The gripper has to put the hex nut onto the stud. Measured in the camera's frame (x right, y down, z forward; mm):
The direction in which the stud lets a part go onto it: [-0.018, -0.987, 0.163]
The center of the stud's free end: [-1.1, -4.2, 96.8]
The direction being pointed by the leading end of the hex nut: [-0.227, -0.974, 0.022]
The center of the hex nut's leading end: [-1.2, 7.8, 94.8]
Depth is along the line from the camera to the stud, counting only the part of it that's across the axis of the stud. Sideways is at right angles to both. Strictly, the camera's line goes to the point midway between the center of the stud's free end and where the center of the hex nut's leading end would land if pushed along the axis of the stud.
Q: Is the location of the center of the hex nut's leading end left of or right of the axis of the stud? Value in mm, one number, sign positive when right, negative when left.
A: -0.2

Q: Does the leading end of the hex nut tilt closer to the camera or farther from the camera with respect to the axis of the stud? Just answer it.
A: Closer

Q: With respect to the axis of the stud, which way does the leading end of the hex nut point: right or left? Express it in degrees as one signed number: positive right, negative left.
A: -12
